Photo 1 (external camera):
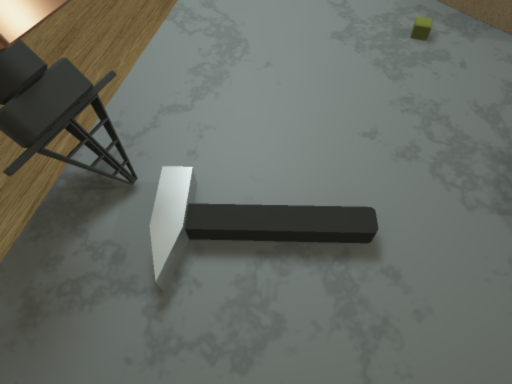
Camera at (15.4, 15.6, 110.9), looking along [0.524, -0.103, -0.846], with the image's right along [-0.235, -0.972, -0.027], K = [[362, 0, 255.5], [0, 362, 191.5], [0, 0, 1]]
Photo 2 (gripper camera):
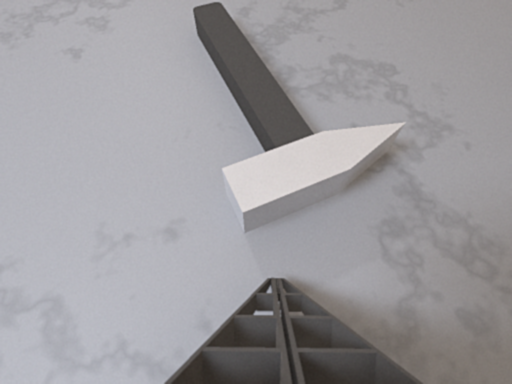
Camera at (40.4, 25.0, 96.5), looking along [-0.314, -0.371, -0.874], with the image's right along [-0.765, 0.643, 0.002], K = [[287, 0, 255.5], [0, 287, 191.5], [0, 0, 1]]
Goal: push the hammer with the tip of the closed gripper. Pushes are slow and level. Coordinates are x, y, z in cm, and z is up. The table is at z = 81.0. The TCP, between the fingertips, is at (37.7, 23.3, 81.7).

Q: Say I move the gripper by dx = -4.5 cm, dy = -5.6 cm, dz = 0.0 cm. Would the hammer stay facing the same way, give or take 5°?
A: No.

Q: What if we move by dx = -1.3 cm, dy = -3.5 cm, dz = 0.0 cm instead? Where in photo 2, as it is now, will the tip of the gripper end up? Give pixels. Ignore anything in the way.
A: (252, 217)

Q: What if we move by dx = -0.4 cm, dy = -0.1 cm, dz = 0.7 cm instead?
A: (280, 271)

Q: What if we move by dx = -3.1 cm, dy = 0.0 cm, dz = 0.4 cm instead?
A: (319, 241)
